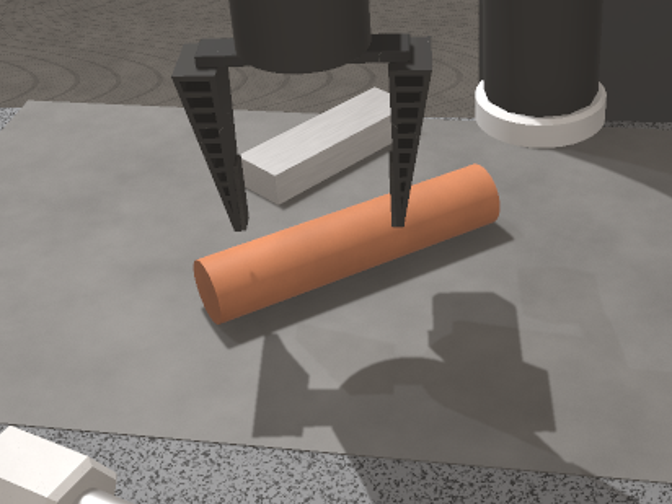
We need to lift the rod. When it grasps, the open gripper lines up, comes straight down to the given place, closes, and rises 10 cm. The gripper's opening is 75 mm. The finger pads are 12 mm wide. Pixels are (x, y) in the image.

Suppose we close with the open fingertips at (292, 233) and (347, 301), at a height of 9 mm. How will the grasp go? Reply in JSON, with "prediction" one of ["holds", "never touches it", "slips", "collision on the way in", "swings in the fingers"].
{"prediction": "holds"}
